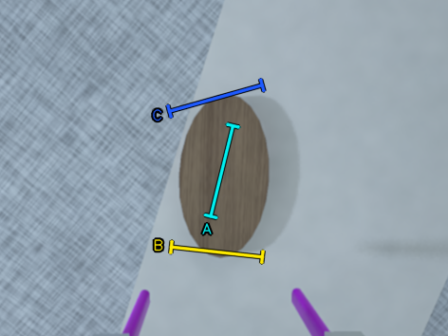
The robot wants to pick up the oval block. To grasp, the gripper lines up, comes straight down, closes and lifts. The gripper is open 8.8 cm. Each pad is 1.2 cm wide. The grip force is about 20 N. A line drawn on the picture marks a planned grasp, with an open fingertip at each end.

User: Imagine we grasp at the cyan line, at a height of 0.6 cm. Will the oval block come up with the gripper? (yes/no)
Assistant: no
